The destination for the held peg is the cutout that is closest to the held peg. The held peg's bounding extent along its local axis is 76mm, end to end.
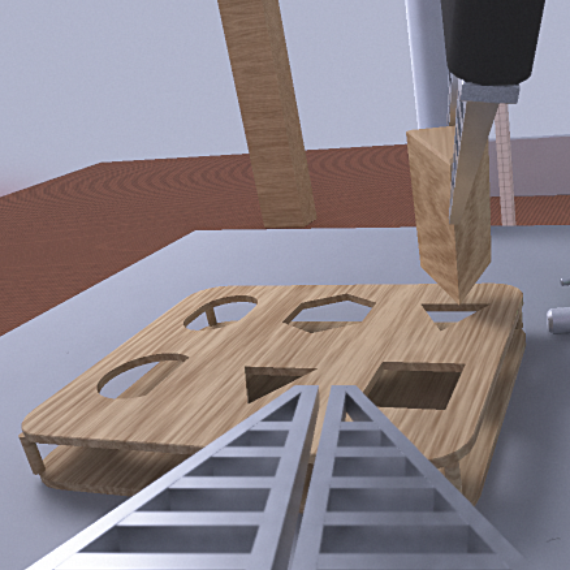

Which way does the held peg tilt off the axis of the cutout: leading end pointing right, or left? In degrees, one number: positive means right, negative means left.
-1
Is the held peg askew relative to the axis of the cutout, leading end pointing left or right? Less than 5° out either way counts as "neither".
neither
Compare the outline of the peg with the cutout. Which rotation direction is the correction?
Clockwise
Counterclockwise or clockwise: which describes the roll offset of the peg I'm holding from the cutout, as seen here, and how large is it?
Counterclockwise, 14°.
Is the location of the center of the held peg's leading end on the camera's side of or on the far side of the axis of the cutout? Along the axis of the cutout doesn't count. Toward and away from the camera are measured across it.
Far side
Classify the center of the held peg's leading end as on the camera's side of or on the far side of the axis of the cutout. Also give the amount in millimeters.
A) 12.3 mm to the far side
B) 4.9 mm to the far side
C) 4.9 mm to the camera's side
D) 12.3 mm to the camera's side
A
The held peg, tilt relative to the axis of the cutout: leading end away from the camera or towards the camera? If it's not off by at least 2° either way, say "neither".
Away
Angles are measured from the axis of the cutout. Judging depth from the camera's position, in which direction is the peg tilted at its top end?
Toward the camera's position
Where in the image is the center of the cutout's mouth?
(450, 312)
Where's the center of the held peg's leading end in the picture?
(457, 279)
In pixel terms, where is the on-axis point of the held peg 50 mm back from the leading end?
(451, 190)
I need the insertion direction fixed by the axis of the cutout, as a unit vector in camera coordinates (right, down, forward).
[0.13, 0.91, 0.40]
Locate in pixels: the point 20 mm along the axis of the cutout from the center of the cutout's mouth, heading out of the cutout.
(446, 272)
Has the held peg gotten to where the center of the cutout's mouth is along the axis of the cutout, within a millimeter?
No
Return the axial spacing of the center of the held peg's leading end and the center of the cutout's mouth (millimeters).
11.6 mm
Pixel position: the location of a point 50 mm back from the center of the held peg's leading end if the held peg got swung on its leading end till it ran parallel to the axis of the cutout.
(446, 175)
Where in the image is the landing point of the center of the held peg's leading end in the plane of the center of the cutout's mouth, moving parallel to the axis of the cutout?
(459, 301)
